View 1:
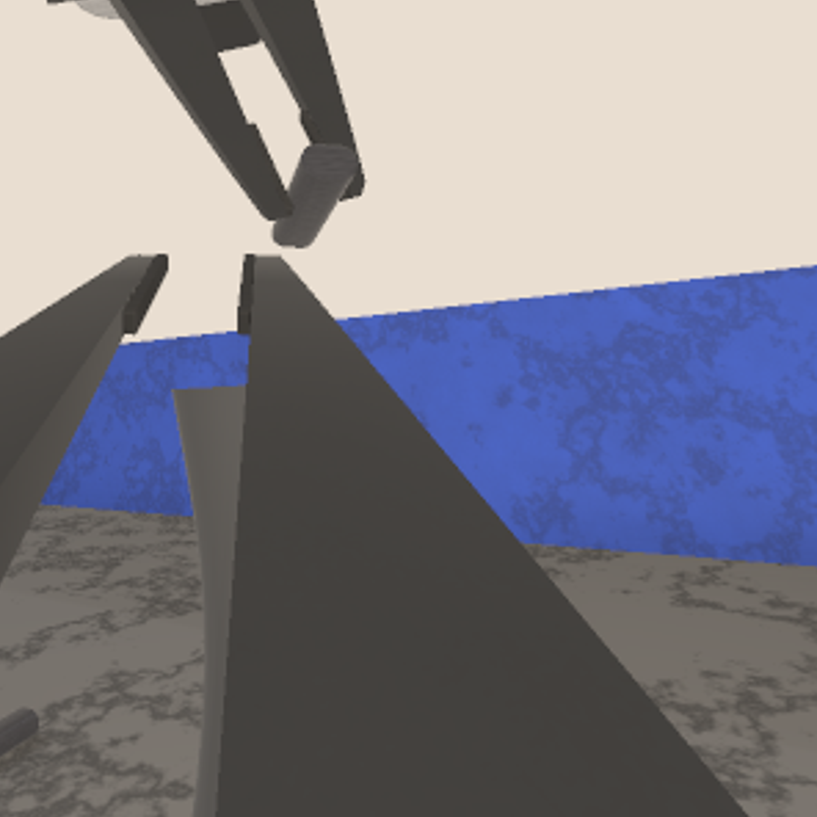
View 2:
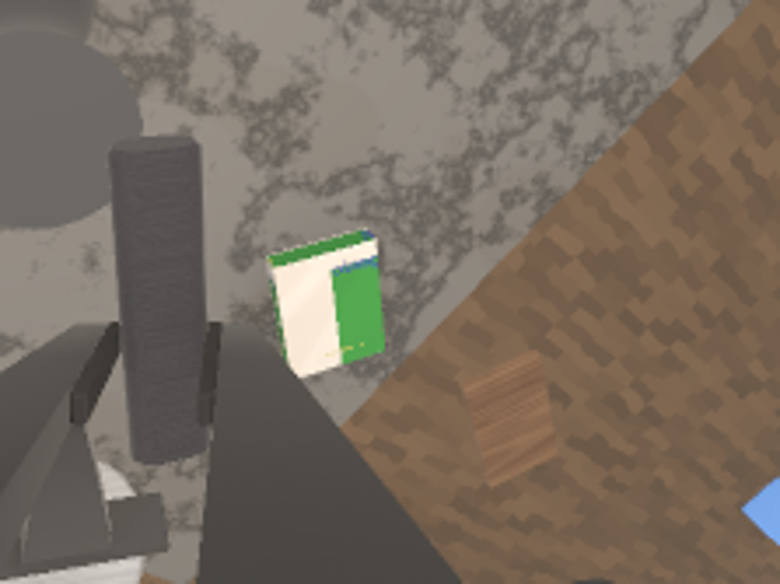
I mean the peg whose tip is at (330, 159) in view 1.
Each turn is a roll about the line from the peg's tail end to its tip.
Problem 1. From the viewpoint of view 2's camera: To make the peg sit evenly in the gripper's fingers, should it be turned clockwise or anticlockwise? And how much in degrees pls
Clockwise, 19°

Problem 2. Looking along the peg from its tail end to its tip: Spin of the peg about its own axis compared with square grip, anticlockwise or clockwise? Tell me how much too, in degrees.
Anticlockwise, 19°

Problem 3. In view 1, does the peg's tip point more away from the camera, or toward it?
Toward

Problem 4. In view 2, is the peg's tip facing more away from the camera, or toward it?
Away
